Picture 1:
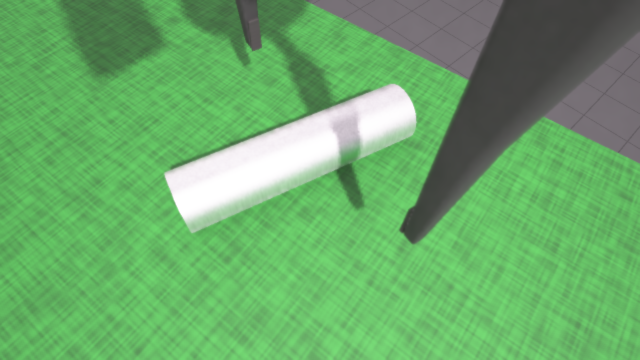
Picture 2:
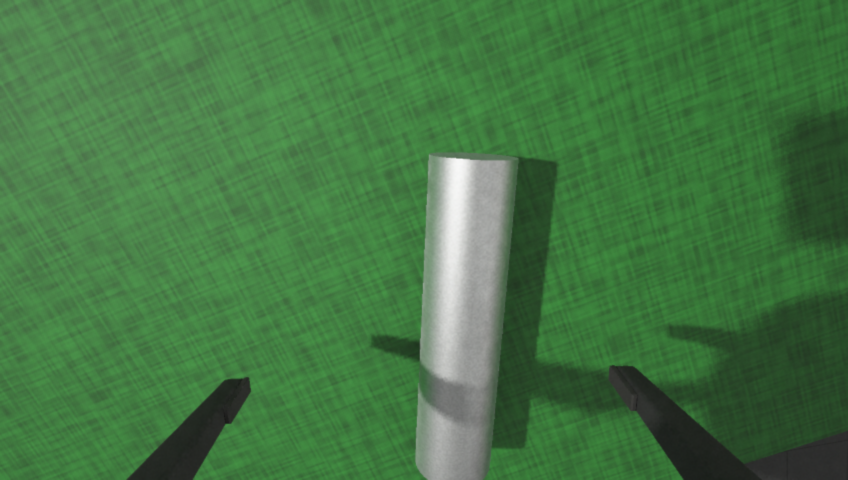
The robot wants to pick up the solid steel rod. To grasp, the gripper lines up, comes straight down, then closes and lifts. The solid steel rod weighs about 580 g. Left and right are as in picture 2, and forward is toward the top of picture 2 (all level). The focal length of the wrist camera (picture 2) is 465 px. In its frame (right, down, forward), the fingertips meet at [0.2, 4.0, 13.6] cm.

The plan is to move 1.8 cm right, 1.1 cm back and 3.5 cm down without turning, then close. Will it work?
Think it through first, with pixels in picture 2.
Open fingertips: [335, 359] and [617, 349]
Their height above the table: 0.9 cm
Way in: clear.
The fingers overlap it by 1.9 cm from their tips.
Width at the pads: 2.8 cm
Once gripped, the pads press on it head-on.
Weight: about 580 g
Center of mass: [462, 321], 1.6 cm horizontally from the middle of where it's gripped
The pads can hold that.
Answer: Yes

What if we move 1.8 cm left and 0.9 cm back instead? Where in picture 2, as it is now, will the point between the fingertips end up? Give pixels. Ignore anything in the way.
[369, 405]

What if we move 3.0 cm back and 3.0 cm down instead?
[427, 405]

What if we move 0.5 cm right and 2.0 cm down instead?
[442, 346]
